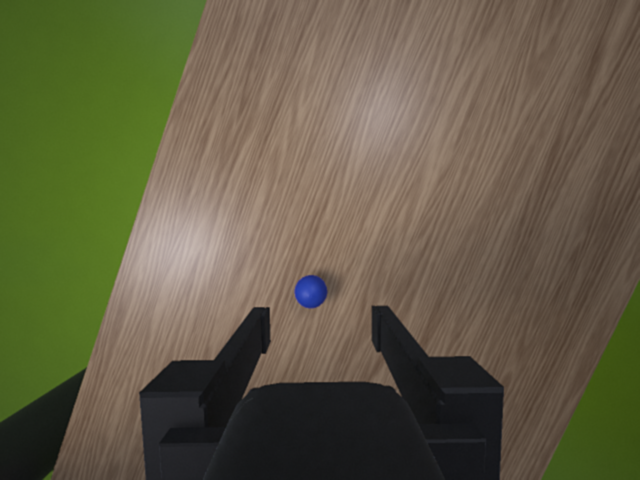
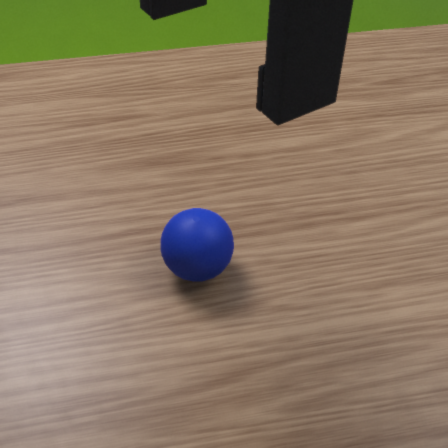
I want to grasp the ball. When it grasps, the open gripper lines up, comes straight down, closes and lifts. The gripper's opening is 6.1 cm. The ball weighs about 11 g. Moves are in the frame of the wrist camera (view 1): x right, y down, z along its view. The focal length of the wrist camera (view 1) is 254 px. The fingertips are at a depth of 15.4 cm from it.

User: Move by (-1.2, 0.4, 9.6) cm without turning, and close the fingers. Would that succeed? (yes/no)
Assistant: yes

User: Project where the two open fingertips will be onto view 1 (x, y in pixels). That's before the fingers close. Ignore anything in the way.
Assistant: (277, 295) and (339, 294)

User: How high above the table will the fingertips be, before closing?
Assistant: 1.8 cm
